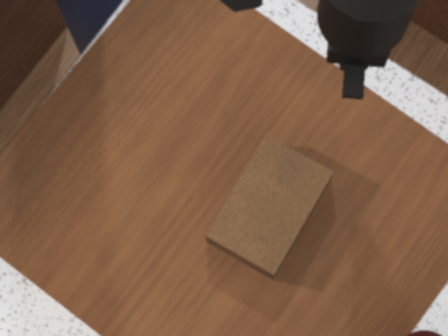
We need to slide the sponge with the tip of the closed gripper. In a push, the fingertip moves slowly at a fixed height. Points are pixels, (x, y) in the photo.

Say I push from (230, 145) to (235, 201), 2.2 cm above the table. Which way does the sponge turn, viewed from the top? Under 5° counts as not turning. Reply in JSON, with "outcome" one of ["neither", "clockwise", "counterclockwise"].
{"outcome": "counterclockwise"}
